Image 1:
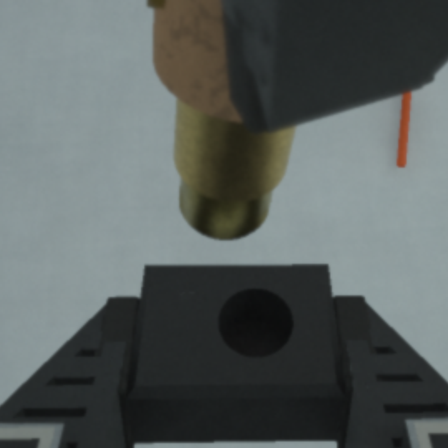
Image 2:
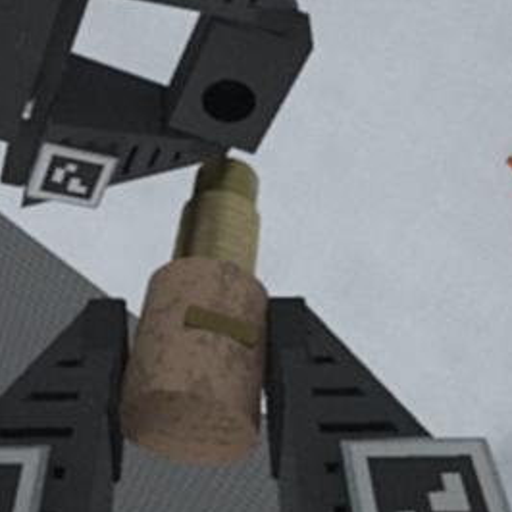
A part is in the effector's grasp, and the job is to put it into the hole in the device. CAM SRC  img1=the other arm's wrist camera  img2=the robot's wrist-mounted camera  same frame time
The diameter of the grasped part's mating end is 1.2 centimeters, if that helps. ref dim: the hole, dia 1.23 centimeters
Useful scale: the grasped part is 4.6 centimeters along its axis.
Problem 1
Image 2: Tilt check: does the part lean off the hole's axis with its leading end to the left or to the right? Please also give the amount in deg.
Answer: right, 5.2 deg
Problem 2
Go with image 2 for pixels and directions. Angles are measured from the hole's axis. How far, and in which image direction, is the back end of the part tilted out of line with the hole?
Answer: 5.2° to the left
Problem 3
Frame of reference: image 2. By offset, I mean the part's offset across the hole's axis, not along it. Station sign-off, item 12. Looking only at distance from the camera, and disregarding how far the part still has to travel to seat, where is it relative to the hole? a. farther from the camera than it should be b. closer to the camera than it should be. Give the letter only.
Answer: b
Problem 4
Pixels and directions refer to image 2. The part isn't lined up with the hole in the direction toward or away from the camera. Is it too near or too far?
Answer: Too near
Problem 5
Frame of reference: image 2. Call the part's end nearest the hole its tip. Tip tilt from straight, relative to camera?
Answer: 4.1° toward the camera.
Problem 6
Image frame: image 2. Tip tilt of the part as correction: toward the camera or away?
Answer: As correction, the tip should be tilted 4.1° away from the camera.
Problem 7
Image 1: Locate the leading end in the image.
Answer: [224, 203]
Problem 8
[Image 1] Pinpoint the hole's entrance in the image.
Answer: [255, 321]
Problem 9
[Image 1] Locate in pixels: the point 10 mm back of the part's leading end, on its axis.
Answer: [231, 153]
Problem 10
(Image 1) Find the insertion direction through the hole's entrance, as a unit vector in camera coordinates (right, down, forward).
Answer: [-0.02, 0.80, 0.60]
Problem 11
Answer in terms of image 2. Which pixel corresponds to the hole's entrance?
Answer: [228, 101]
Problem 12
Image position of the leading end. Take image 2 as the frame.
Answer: [227, 178]
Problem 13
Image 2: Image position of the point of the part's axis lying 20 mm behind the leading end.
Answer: [212, 268]
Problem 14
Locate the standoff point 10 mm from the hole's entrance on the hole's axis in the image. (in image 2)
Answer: [227, 130]
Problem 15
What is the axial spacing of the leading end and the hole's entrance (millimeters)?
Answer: 30 mm
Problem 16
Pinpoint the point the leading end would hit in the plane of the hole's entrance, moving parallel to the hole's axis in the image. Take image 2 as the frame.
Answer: [231, 83]
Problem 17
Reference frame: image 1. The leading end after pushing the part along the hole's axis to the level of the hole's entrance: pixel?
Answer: [225, 329]
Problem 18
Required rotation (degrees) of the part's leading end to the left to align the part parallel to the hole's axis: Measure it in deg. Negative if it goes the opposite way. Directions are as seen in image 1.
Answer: -5.7
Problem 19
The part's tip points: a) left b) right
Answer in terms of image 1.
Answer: a
